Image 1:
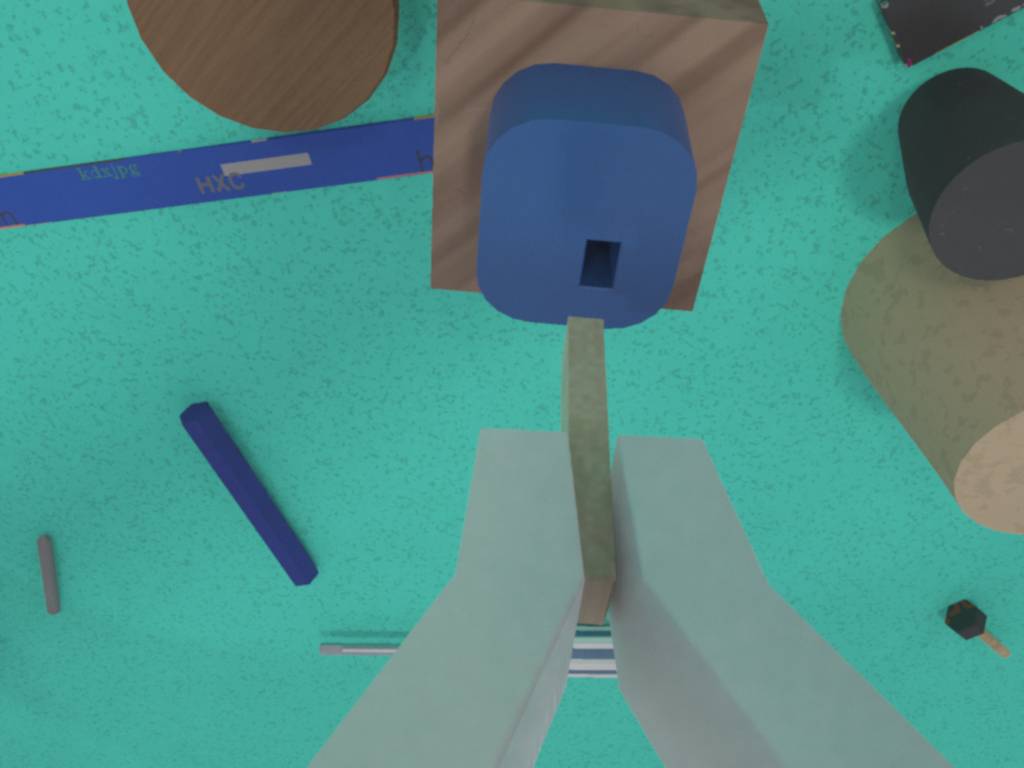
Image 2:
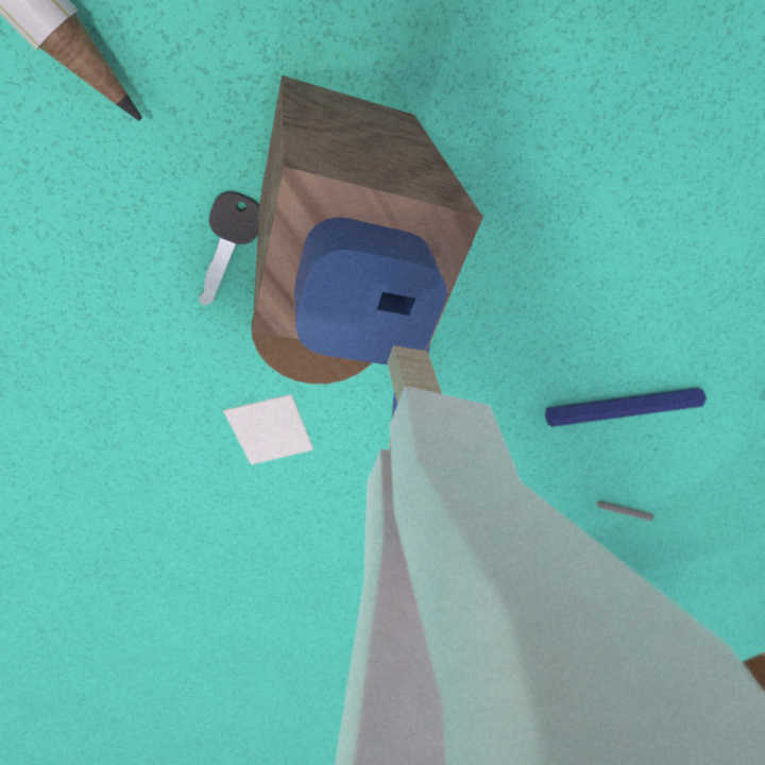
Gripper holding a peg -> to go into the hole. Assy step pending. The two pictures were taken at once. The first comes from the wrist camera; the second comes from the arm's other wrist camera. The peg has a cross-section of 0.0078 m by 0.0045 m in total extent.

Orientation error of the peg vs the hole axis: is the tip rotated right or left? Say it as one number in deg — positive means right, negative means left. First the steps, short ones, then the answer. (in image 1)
Tip at (581, 339)
30 mm back along its center line: (585, 517)
If it were straight, that would be at (585, 517)
The difference has a component of 0.0 px left
At about 9.32 px/mm, that's 0.0 / 9.32 = 0.0 mm
Its rear end leans asin(0.0 / 30) = 0° that way
Final answer: 0
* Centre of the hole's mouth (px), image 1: (600, 265)
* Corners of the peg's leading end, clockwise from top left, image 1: (568, 315), (603, 318), (594, 363), (561, 360)
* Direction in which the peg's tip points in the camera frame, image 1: [0.04, -0.67, 0.74]
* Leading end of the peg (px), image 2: (407, 355)
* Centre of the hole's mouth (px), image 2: (396, 304)
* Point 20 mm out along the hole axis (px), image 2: (411, 355)
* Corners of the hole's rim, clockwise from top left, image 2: (382, 292), (415, 298), (409, 315), (376, 309)
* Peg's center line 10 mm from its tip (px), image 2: (415, 385)
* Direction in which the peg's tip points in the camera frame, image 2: [-0.14, -0.63, 0.76]
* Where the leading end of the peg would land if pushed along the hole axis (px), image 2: (395, 314)
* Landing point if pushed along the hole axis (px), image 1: (580, 267)
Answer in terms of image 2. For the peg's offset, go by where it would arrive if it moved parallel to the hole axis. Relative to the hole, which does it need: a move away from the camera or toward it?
toward
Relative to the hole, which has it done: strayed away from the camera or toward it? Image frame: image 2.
away
